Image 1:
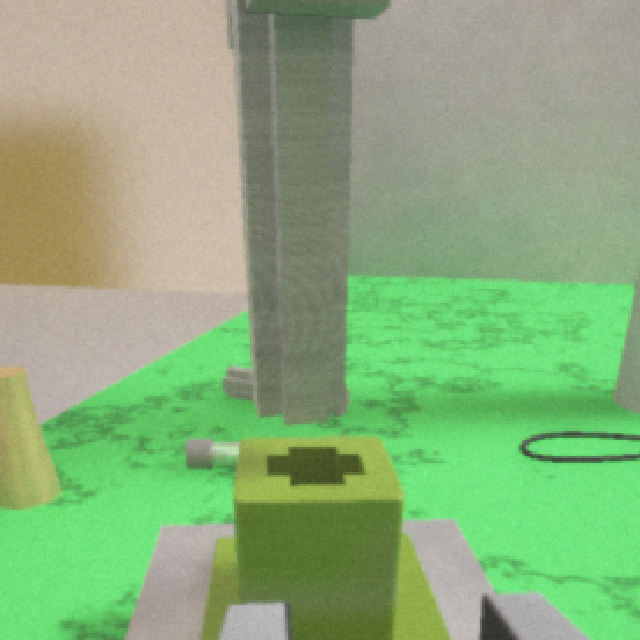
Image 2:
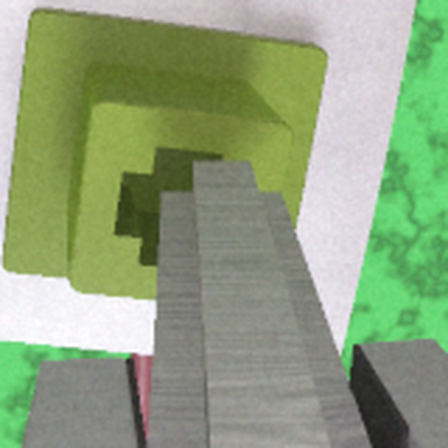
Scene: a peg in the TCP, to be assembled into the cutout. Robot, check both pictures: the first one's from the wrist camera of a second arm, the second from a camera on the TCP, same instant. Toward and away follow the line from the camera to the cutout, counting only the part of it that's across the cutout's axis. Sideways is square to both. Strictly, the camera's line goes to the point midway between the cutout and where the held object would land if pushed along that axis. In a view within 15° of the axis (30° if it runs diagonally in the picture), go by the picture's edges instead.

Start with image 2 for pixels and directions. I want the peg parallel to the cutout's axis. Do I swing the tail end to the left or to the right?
right

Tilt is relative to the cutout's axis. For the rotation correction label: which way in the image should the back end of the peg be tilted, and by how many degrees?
Right, 5°

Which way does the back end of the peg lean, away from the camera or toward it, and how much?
Toward the camera, 4 degrees.

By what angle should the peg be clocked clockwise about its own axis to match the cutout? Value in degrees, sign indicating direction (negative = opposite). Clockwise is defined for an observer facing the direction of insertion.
9

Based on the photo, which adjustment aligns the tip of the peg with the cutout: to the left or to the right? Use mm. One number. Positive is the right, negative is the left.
-6

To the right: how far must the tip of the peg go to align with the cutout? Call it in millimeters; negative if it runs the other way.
-6

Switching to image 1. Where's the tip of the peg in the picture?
(298, 404)

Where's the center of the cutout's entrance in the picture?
(314, 464)

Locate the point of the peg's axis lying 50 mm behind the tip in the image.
(294, 161)

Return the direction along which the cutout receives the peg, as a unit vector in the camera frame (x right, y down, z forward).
[0.00, 0.91, 0.41]

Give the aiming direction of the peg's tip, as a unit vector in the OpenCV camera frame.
[0.01, 0.85, 0.52]

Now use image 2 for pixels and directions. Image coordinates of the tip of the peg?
(221, 218)

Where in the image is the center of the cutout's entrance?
(180, 210)

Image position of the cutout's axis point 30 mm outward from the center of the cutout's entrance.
(204, 276)

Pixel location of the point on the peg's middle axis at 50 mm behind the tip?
(238, 347)

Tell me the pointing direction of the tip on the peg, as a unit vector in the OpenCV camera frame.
[0.06, -0.25, 0.97]

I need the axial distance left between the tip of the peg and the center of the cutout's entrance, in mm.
13 mm

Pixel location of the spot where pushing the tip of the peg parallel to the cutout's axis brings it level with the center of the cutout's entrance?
(209, 194)

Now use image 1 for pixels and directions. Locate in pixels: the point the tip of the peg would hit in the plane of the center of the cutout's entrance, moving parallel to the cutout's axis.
(298, 456)
